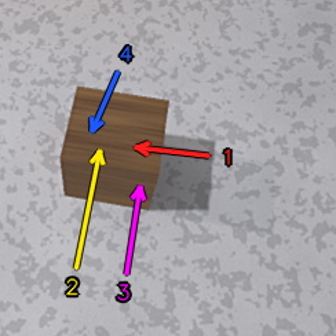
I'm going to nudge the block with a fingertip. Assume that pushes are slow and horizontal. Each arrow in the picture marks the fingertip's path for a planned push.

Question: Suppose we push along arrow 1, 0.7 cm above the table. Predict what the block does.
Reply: It slides, and turns counterclockwise by about 30° (seen from above).
